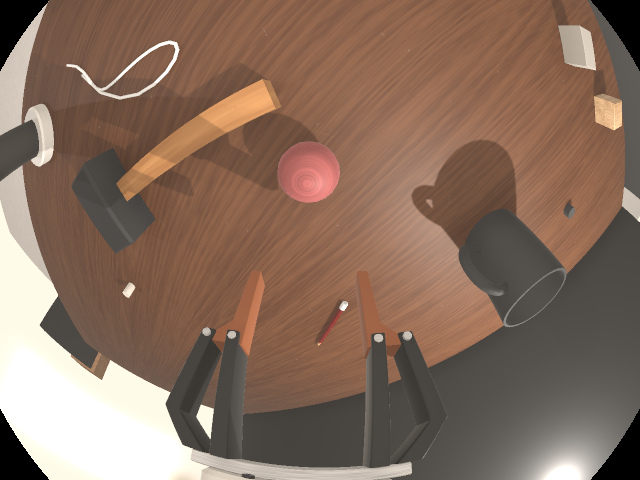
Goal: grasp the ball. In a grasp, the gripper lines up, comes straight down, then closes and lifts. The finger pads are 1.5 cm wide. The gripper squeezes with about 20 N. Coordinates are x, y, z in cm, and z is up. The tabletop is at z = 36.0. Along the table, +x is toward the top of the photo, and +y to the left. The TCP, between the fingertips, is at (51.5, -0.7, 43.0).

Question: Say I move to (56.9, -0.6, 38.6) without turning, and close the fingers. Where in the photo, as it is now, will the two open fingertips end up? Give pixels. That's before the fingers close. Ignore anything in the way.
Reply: (264, 177) and (354, 176)

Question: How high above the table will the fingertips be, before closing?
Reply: 2.6 cm

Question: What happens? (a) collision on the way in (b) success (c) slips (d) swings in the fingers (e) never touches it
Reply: b

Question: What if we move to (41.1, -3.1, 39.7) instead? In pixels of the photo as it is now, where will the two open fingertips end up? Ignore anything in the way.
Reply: (307, 323) and (364, 322)

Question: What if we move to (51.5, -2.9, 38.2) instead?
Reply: (300, 237) and (376, 237)

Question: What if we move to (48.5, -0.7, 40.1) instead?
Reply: (275, 278) and (348, 279)

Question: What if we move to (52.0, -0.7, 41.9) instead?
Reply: (264, 262) and (355, 262)
